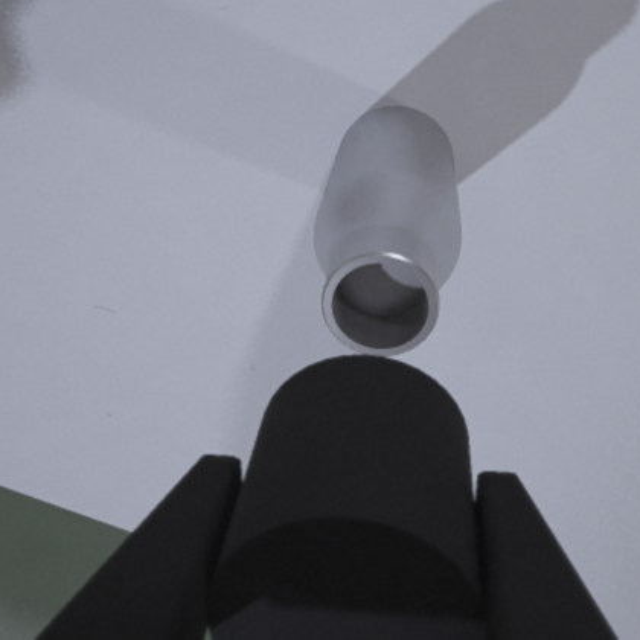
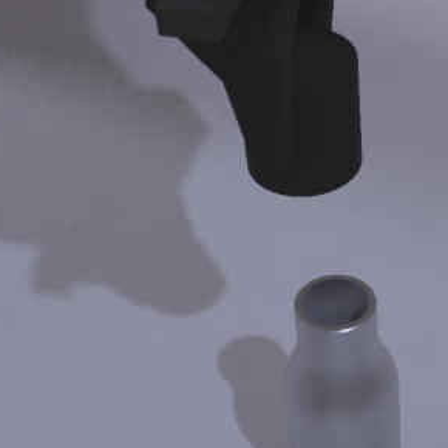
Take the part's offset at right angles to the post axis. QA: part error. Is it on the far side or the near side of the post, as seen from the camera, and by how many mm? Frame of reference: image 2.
Far side, 1.5 mm

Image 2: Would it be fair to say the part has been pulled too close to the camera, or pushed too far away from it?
pushed

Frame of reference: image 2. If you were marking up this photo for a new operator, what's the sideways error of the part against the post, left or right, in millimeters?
Left, 4.4 mm
